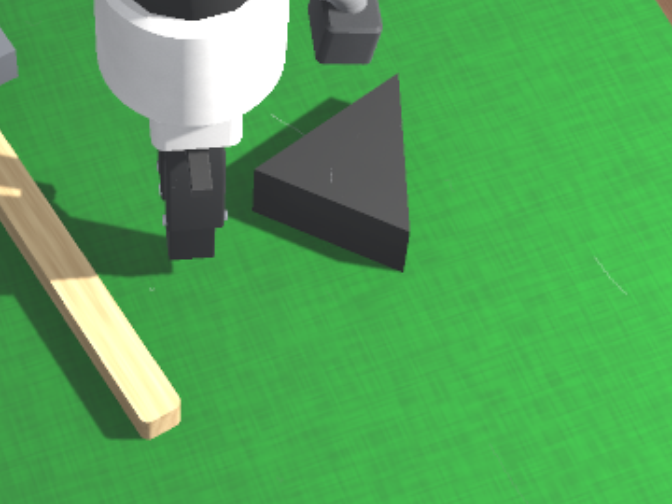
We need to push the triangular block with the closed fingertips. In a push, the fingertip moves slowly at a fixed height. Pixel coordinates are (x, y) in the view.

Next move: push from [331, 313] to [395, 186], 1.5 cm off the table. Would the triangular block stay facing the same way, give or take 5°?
No.
